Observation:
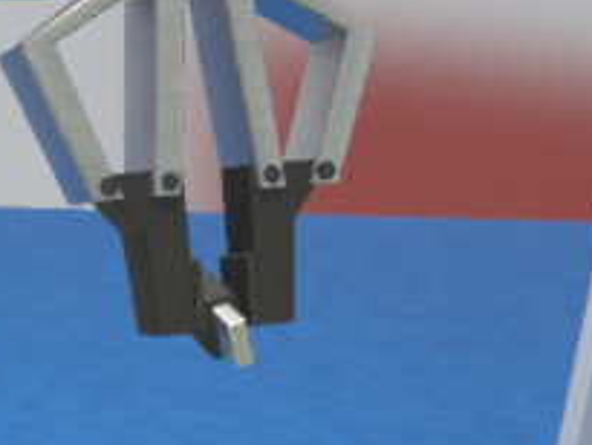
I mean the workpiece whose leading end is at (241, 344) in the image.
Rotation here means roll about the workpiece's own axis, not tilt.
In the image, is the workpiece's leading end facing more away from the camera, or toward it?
toward
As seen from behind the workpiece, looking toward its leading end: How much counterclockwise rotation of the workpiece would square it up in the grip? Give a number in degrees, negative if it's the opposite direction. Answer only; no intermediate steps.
15
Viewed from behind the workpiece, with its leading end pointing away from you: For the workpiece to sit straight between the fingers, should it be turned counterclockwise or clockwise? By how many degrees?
15° counterclockwise
